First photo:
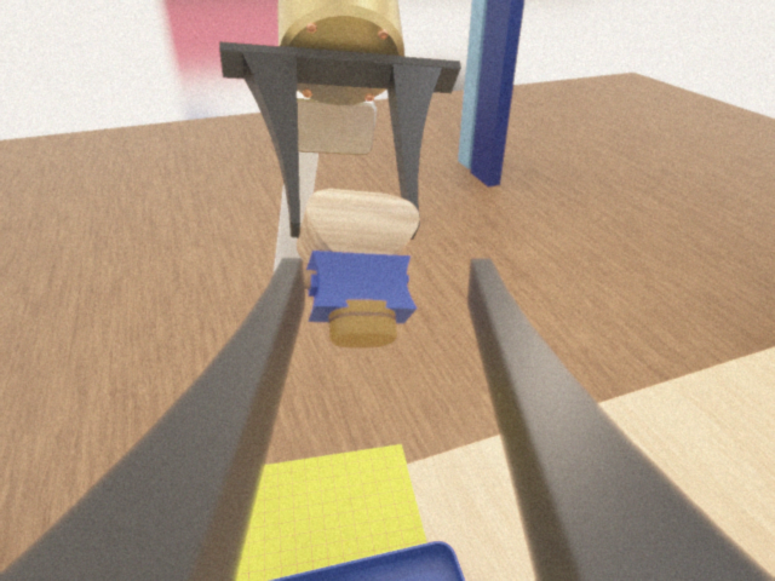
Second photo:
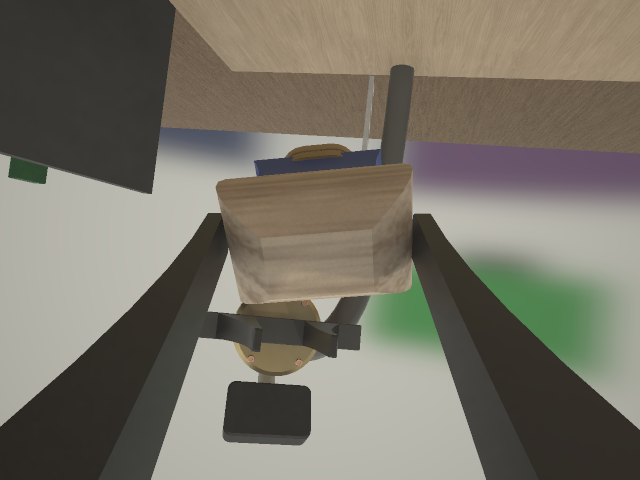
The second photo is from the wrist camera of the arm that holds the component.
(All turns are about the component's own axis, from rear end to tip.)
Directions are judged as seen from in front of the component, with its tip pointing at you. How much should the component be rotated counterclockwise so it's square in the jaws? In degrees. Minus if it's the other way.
+5
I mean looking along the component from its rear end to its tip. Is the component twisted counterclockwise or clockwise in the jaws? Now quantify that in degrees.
Counterclockwise, 5 degrees
